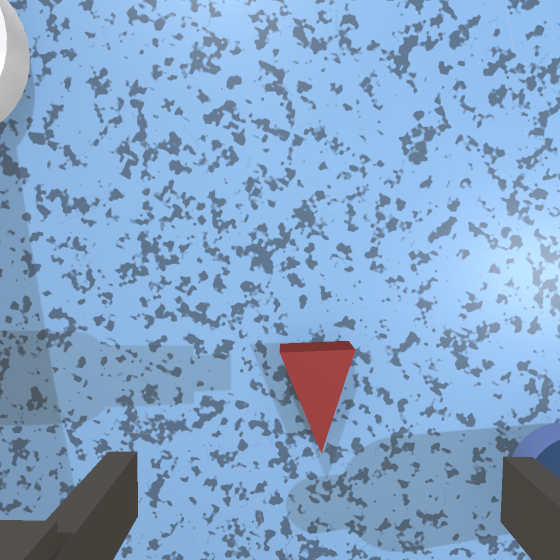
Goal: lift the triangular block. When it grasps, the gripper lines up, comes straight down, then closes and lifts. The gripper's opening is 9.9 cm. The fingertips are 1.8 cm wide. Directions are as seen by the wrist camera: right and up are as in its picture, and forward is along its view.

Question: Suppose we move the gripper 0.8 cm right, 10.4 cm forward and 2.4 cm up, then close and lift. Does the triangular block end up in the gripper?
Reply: Yes.

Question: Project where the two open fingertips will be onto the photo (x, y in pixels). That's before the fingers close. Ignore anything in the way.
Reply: (223, 336) and (402, 338)
